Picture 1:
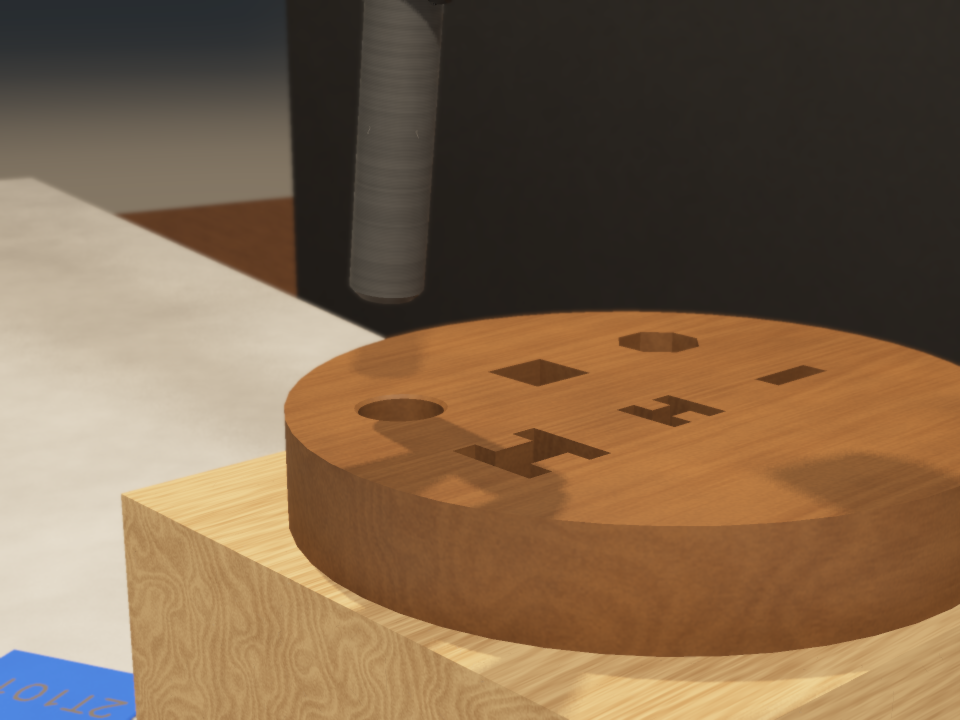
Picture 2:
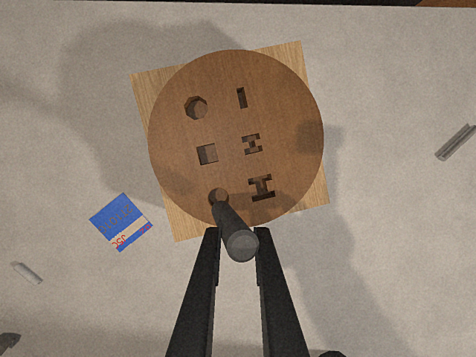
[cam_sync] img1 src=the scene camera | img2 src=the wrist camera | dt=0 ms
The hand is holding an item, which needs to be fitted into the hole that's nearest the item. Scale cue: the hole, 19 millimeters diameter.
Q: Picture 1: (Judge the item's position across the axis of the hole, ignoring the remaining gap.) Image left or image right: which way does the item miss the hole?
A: Image left
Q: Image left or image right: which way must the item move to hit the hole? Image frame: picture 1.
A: Image right
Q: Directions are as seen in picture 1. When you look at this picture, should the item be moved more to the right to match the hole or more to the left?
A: right
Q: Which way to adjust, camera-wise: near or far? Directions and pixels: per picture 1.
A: Far.
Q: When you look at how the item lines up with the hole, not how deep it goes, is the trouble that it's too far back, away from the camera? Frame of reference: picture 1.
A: No
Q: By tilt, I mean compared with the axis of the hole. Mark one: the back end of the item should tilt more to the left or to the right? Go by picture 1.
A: left
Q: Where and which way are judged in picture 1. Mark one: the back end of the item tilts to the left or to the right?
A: right
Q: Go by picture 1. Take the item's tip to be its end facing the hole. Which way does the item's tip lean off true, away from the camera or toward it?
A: Away
